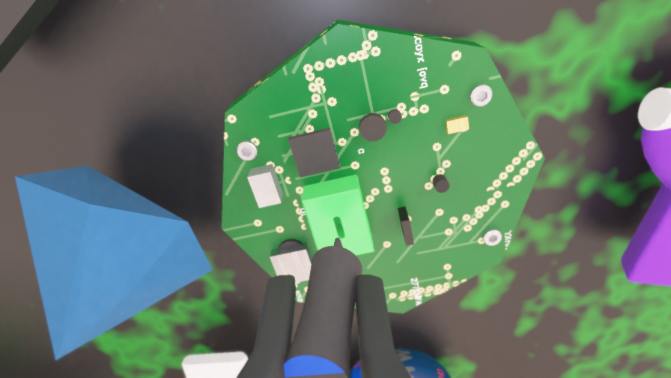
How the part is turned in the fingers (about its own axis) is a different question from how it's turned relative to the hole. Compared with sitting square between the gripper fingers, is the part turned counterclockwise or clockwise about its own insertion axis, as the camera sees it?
Counterclockwise
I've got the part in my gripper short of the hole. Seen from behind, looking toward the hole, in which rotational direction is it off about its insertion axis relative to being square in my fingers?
Counter-clockwise
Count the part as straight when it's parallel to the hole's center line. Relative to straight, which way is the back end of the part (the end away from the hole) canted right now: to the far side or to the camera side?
Far side
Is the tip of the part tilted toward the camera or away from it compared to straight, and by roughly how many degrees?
Toward the camera, 2°
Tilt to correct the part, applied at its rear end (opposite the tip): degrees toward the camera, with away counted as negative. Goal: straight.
2°
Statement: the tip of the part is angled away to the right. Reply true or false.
true
